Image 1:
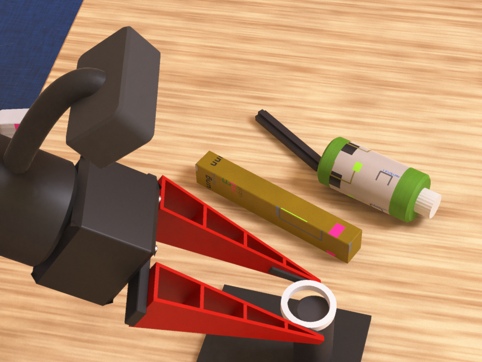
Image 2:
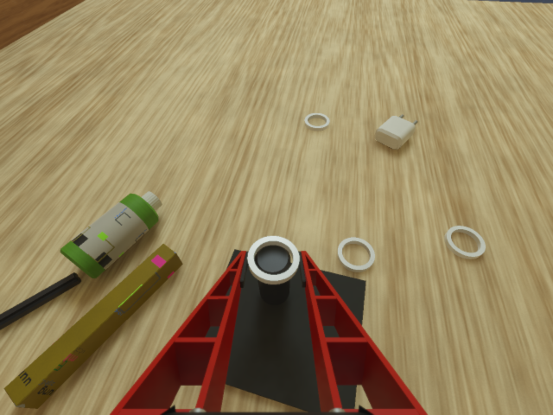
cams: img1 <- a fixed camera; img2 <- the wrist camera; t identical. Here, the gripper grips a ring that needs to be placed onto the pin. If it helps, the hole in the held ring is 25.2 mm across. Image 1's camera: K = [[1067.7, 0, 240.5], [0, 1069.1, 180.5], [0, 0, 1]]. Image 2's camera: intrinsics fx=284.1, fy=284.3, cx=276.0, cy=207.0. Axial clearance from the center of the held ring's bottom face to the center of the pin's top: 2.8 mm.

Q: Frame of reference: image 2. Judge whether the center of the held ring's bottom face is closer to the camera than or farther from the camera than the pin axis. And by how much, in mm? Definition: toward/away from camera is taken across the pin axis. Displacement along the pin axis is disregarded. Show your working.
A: Image 2: leading end at [273, 261], pin at [272, 257]
Image 1: leading end at [308, 308], pin at [314, 310]
Let g be the gap along the axis, d the offset away from image 2's camera, and s the offset to the right in image 2
s ≈ 0.3 mm
In image 2 it looks -2.1 mm out along the axis: 0.46 g + 0.89 d = -2.1
In image 1 it looks 1.0 mm out along the axis: 0.58 g + 0.11 d - 0.81 s = 1.0
Solving: g = 2.9 mm, d = -3.8 mm
So: 3.8 mm closer

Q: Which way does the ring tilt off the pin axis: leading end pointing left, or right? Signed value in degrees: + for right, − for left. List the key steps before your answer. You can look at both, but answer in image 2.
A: Leading end at [273, 261]
10 mm back along its center line: [273, 252]
If it were straight, that would be at [272, 253]
The difference has a component of 1.1 px right
At about 1.62 px/mm, that's 1.1 / 1.62 = 0.7 mm
Its back end leans asin(0.7 / 10) = 4° that way, so its leading end points left
So: -4

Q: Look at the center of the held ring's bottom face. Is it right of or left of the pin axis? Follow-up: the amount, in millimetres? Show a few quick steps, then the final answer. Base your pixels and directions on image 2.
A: Leading end at [273, 261], pin at [272, 257]
Gap along the axis ≈ 2.8 mm
Pushed straight on, it lands at [273, 263]
Its miss has a component of 0.4 px right
Scale that way ≈ 1.52 px/mm
Offset = 0.4 / 1.52 = 0.3 mm
So: 0.3 mm right
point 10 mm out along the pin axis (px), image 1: [314, 300]
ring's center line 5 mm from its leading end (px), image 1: [308, 303]
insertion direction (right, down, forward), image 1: [0.03, 0.67, 0.74]
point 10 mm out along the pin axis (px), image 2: [272, 250]
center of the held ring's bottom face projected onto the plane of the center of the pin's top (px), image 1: [307, 310]

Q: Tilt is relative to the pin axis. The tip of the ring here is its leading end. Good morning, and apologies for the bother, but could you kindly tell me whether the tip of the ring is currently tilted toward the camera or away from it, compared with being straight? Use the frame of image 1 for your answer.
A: Away

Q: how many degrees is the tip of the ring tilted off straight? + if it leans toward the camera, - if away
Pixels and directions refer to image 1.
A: -3°
